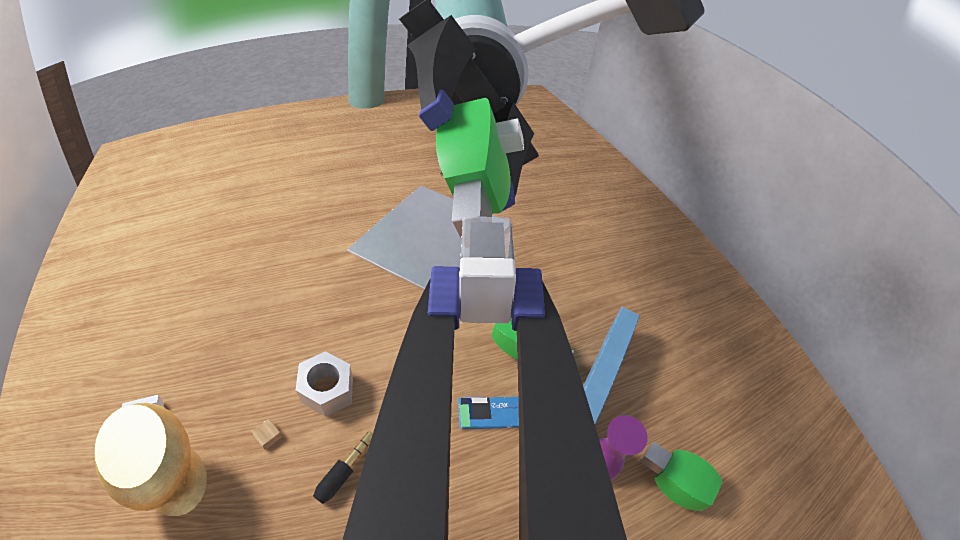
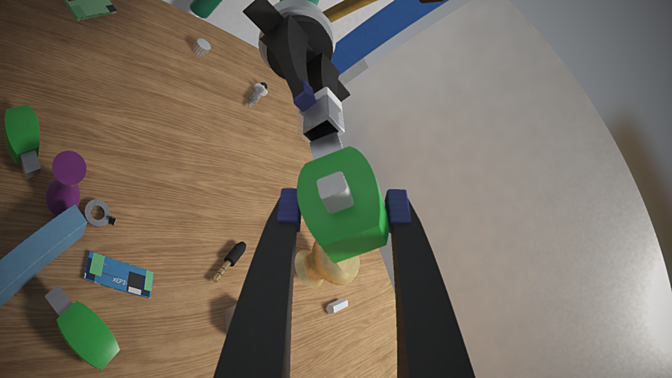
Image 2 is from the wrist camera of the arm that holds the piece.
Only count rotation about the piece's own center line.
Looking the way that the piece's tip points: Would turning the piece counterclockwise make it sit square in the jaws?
No

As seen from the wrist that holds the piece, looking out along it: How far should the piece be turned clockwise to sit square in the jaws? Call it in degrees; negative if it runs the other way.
18.9

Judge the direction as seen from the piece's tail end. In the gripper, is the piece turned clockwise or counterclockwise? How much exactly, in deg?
Counterclockwise, 18.9°

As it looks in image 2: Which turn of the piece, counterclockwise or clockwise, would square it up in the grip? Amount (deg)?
Clockwise, 18.9°

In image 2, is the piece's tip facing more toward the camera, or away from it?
Away
